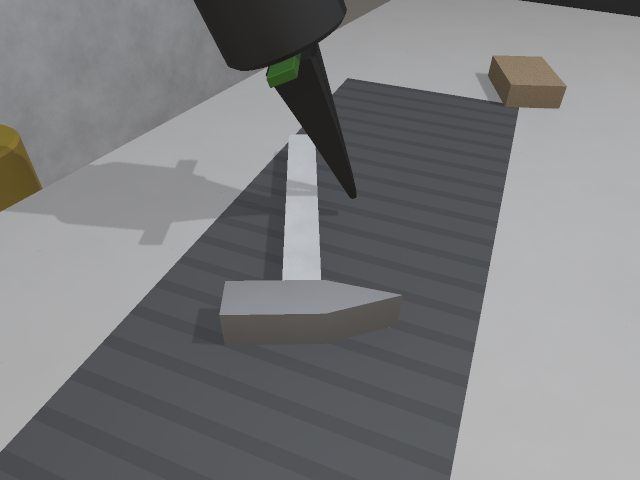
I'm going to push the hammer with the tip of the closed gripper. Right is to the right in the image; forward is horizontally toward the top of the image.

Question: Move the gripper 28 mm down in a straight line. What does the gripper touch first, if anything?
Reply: The table
